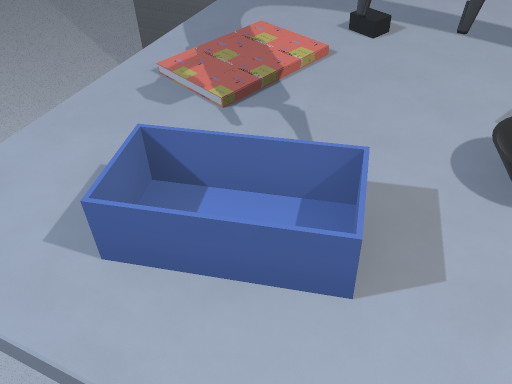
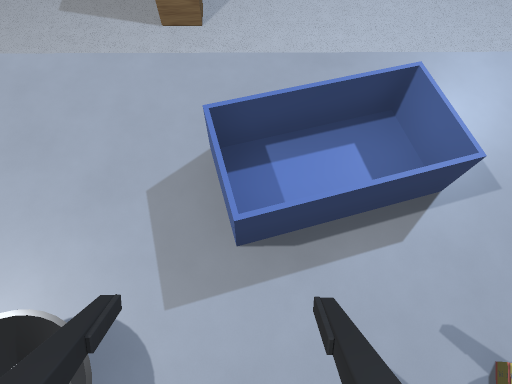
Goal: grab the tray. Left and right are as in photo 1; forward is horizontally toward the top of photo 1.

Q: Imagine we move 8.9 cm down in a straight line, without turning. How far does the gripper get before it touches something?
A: All the way
